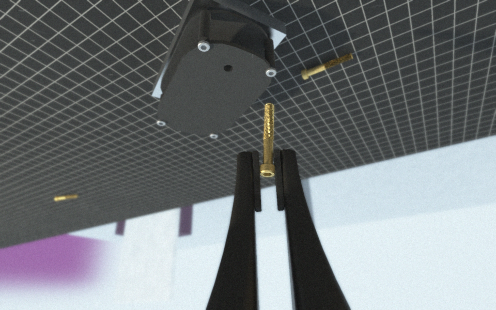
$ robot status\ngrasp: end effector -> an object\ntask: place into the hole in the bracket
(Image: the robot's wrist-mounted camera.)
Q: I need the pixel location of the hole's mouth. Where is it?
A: (228, 68)

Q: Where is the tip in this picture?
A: (269, 105)

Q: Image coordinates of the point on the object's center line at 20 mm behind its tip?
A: (268, 147)

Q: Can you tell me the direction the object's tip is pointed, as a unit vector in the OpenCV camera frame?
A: [0.06, -0.89, 0.44]

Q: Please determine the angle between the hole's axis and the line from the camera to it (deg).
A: 47

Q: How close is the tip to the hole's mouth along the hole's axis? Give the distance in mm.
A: 26.8 mm

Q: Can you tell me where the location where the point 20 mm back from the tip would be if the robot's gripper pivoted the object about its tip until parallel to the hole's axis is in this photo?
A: (272, 147)

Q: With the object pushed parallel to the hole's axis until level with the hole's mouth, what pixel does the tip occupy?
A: (265, 58)

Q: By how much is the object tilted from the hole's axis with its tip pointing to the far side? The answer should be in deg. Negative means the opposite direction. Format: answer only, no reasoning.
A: -1

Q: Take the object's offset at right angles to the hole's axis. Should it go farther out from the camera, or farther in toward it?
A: Farther out from the camera, 5.6 mm.

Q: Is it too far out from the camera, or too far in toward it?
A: Too far in toward the camera, 5.6 mm.

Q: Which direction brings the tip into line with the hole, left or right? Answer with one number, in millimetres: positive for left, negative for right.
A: 18.0

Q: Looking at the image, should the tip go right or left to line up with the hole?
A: Left

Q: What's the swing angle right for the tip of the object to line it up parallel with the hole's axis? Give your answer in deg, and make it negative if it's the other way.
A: -5
